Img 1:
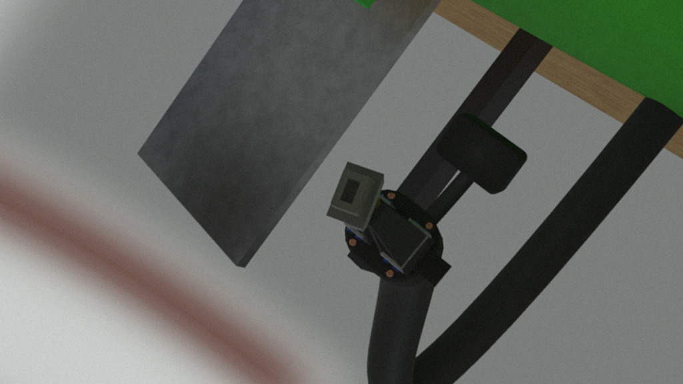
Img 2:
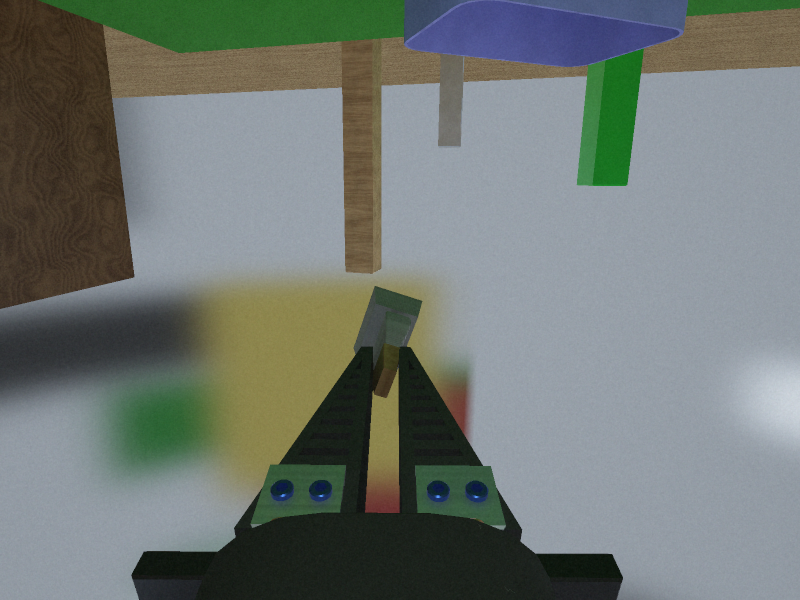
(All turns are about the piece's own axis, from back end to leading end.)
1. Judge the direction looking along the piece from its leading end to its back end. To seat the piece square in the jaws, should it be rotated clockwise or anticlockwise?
Clockwise
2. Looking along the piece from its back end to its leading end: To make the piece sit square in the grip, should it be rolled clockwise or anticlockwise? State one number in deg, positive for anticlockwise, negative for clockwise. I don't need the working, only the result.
+18
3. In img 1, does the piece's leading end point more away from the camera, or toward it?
Toward
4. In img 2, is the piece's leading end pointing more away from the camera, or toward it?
Away
